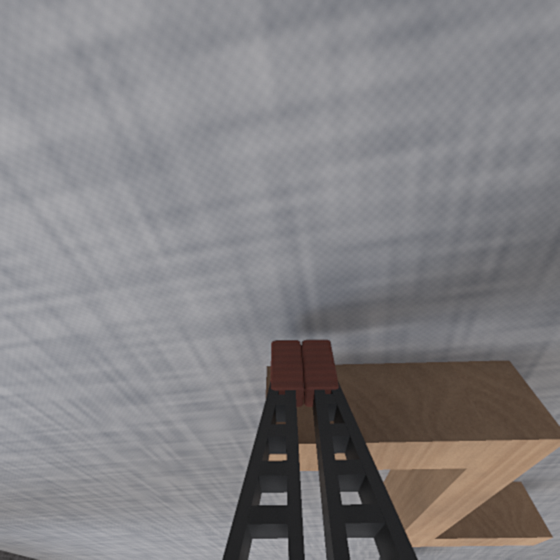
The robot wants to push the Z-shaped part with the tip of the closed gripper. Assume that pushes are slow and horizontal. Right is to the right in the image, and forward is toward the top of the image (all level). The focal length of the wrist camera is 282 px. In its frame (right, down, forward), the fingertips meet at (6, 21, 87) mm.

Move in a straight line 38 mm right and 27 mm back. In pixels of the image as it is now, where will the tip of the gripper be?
(401, 395)

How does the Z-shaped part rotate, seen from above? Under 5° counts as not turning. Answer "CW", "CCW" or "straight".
straight
